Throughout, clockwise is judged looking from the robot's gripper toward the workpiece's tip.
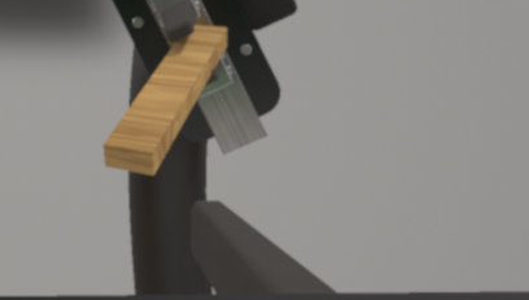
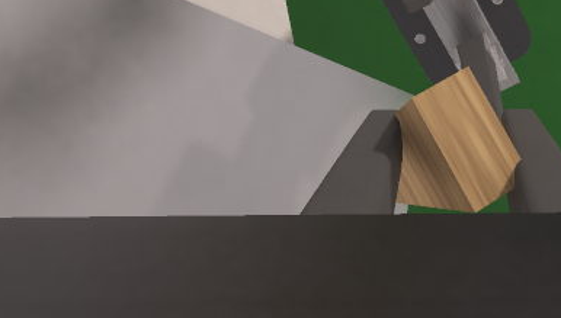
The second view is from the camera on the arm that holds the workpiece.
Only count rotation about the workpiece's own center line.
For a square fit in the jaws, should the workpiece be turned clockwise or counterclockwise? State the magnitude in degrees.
30° clockwise
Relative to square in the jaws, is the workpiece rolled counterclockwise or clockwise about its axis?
counterclockwise
